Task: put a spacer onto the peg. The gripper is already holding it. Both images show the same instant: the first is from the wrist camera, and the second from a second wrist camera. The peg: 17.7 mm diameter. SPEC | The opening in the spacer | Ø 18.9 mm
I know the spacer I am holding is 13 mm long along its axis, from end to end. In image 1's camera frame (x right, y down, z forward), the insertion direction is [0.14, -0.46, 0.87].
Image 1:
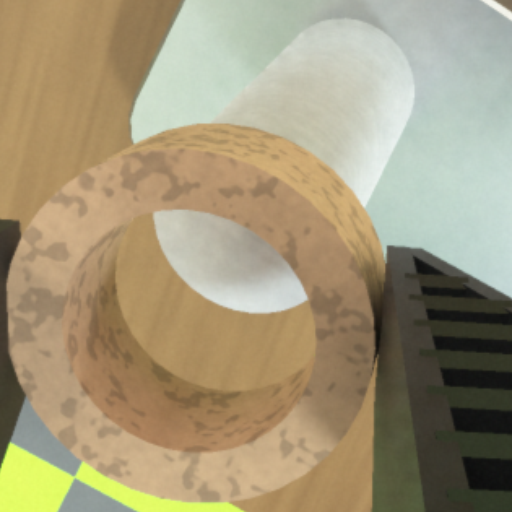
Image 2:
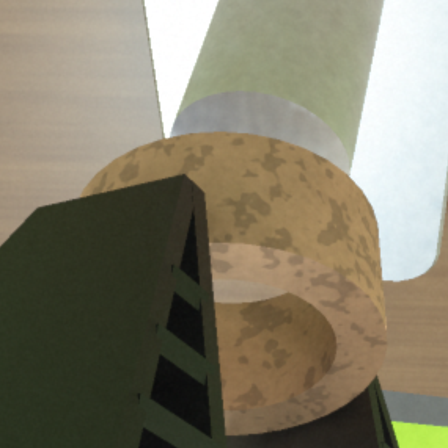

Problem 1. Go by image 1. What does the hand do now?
Swing the spacer's tail end 5 degrees left and 9 degrees down in the image, pivoting on its leading end. Shift the spacer 0.6 mm left and 1.6 mm up in the image. Then guide it straight on.
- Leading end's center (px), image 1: [225, 287]
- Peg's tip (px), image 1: [247, 226]
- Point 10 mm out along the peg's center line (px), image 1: [214, 272]
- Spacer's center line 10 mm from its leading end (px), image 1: [197, 324]
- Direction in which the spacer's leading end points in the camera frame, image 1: [0.06, -0.32, 0.94]
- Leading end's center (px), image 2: [229, 239]
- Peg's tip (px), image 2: [259, 161]
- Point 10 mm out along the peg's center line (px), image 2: [238, 237]
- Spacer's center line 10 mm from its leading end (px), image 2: [226, 325]
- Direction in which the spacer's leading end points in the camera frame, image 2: [-0.11, -0.76, 0.64]
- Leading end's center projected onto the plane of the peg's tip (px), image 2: [249, 169]
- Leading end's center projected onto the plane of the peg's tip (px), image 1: [255, 243]
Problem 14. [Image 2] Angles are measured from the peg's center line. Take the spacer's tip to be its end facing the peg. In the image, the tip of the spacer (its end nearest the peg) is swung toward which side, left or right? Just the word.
left
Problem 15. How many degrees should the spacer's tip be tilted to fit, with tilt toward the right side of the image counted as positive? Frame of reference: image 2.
10°
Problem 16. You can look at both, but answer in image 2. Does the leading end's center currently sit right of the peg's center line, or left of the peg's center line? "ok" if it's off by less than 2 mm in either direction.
ok
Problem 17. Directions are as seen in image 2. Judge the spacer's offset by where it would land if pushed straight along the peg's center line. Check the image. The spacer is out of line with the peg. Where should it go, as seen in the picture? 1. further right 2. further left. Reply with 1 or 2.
1
